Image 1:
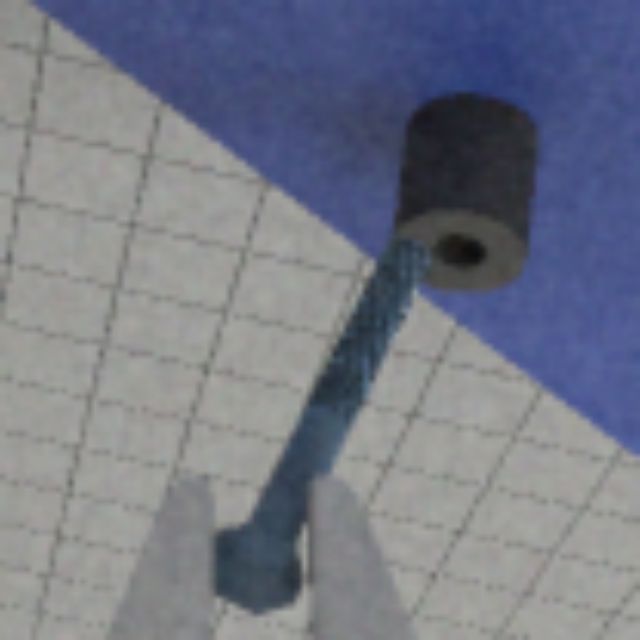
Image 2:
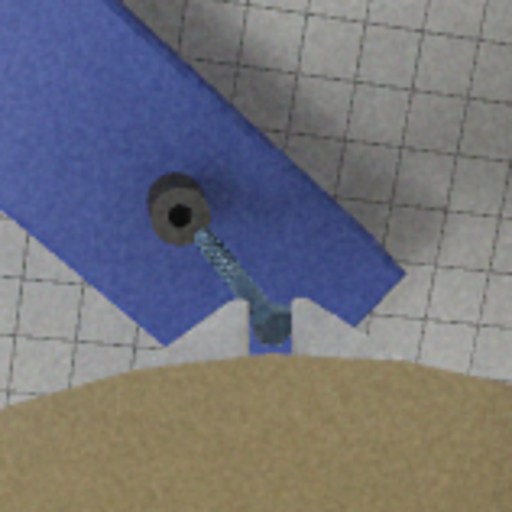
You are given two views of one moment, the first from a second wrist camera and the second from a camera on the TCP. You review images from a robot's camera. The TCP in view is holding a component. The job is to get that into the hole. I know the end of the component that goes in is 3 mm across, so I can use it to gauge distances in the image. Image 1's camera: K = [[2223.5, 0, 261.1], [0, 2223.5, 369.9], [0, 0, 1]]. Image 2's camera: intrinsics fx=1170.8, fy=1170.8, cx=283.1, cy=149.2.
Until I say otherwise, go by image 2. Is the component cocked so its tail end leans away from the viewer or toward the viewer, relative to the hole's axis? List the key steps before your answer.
Tip at (204, 238)
20 mm back along its center line: (257, 304)
If it were straight, that would be at (221, 284)
The difference has a component of 33.5 px away from the viewer
At about 7.72 px/mm, that's 33.5 / 7.72 = 4.3 mm
Its tail end leans asin(4.3 / 20) = 12° that way, so its tip points toward the viewer
Final answer: Away

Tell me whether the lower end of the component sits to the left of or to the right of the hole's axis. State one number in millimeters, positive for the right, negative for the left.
2.2

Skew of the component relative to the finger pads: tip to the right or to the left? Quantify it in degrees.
21° left

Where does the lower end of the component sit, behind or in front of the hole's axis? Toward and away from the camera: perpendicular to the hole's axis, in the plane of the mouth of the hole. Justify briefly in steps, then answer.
Image 2: tip at (204, 238), hole at (180, 216)
Image 1: tip at (407, 254), hole at (458, 253)
Let g be the gap along the axis, d the offset away from image 2's camera, and s the offset to the right in image 2
s ≈ 2.2 mm
In image 2 it looks 3.8 mm out along the axis: 0.27 g + 0.96 d - 0.02 s = 3.8
In image 1 it looks 0.4 mm out along the axis: 0.81 g - 0.57 d + 0.16 s = 0.4
Solving: g = 2.4 mm, d = 3.3 mm
Final answer: Behind
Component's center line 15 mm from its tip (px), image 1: (321, 431)
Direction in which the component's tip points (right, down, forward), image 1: [0.36, -0.68, 0.63]
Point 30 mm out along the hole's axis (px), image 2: (201, 285)
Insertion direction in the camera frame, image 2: [-0.17, -0.21, 0.96]
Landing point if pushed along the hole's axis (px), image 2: (202, 233)
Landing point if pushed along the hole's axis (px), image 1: (412, 222)
